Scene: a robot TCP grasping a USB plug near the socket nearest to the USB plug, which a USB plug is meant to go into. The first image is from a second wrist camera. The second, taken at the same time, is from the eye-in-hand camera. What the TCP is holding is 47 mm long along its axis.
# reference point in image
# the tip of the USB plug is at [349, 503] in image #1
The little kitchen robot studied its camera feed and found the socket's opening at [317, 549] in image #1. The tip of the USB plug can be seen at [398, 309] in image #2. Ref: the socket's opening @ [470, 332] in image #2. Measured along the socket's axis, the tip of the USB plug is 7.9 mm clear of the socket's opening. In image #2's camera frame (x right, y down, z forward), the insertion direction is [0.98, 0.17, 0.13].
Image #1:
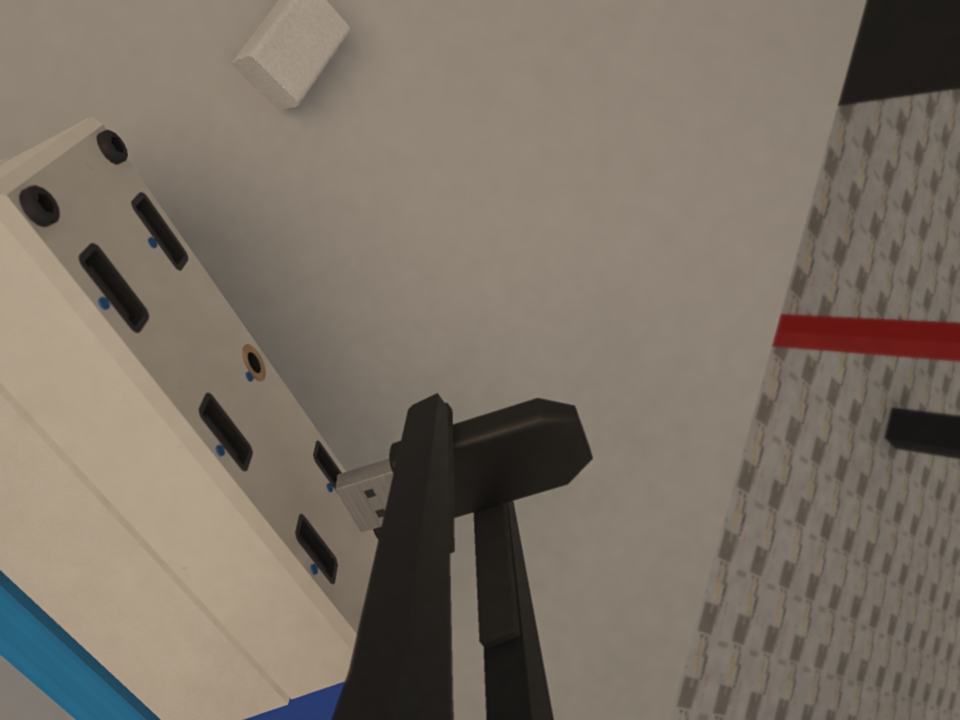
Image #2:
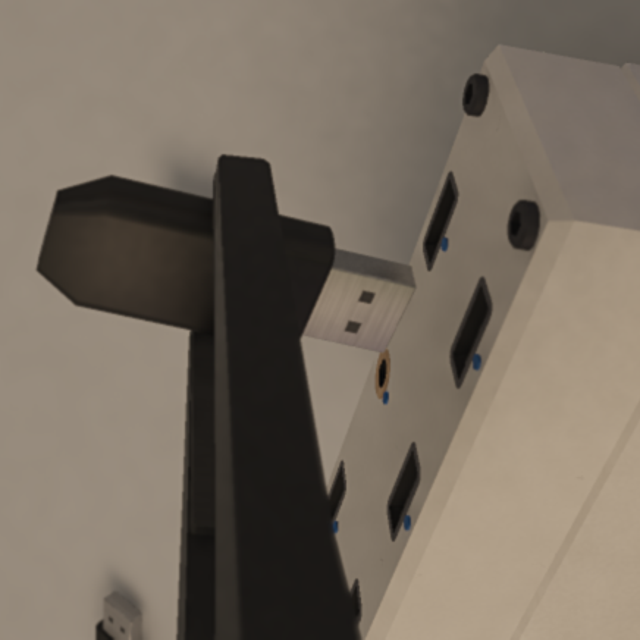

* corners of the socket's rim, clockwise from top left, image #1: [302, 518], [334, 561], [331, 579], [298, 536]
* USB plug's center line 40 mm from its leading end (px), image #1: [546, 443]
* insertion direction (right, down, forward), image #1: [-0.91, 0.37, 0.19]
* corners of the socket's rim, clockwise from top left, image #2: [481, 283], [489, 309], [459, 381], [452, 354]
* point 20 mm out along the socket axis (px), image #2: [318, 310]
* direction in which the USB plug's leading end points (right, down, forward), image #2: [0.95, 0.24, 0.17]
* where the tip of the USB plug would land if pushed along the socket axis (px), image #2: [455, 318]
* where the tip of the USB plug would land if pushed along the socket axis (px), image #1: [313, 517]
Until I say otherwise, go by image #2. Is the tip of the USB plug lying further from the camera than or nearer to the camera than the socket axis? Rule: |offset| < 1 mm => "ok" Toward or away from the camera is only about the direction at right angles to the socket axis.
further
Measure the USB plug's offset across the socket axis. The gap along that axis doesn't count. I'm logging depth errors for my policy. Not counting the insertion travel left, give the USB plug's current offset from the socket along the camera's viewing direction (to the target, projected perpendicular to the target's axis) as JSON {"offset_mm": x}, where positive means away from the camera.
{"offset_mm": 6}
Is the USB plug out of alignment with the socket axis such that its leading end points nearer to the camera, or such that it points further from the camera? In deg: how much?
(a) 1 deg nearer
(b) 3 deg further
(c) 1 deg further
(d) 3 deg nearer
b
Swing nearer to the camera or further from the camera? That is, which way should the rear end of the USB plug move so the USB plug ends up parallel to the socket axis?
further
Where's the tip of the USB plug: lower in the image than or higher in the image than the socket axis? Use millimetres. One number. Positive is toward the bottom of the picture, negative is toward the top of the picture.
-2
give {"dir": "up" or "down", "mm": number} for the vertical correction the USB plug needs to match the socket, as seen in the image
{"dir": "down", "mm": 2}
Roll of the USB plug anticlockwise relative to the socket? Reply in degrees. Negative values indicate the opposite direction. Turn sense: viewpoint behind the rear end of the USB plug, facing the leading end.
+1
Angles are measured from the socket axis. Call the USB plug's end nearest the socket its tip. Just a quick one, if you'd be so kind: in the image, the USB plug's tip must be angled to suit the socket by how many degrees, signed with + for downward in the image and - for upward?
-4°
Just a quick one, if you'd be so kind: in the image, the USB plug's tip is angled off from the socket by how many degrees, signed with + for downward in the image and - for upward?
+4°
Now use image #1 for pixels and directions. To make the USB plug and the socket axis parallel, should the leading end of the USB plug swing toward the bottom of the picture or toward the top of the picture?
down
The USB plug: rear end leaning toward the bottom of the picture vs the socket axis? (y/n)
yes
